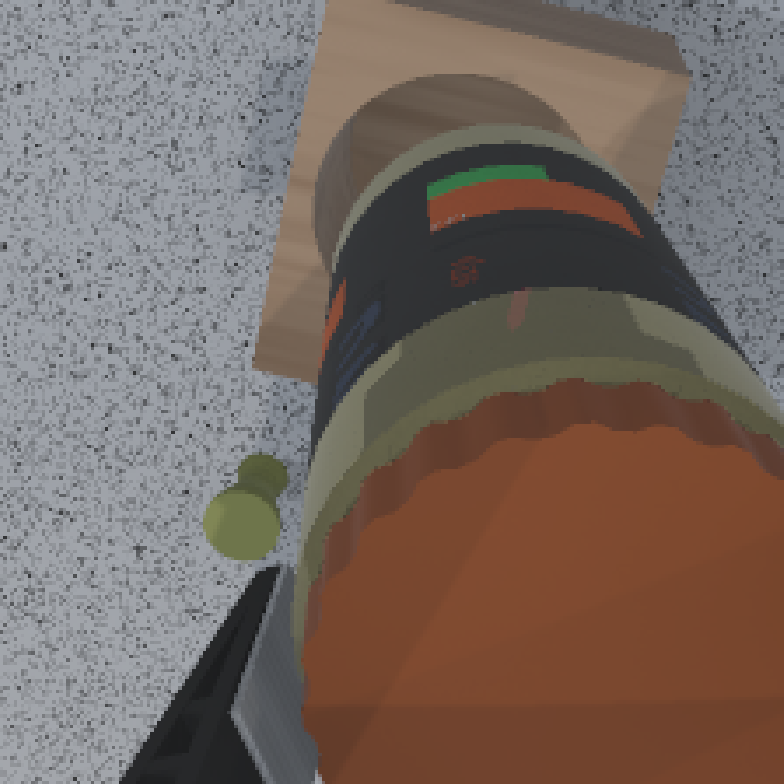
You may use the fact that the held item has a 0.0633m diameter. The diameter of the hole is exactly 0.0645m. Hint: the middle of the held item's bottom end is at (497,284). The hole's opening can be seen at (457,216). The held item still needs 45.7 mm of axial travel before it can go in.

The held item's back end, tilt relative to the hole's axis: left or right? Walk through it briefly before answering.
Leading end at (497,284)
50 mm back along its center line: (519,374)
If it were straight, that would be at (483,382)
The difference has a component of 33.7 px right
At about 6.26 px/mm, that's 33.7 / 6.26 = 5.4 mm
Its back end leans asin(5.4 / 50) = 6° that way, so its leading end points left
Final answer: Right
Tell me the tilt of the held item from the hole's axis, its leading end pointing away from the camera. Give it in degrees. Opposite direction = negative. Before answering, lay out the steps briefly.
Leading end at (497,284)
50 mm back along its center line: (519,374)
If it were straight, that would be at (483,382)
The difference has a component of 13.6 px closer to the camera
At about 5.82 px/mm, that's 13.6 / 5.82 = 2.3 mm
Its back end leans asin(2.3 / 50) = 3° that way, so its leading end points farther from the camera
Final answer: 3
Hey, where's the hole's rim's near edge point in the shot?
(486,75)
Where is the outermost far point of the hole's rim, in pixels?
(430,350)
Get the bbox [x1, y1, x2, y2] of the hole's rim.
[313, 73, 602, 352]
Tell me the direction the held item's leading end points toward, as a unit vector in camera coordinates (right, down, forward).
[-0.12, -0.33, 0.93]
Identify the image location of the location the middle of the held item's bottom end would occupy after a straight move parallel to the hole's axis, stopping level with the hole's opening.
(507,219)
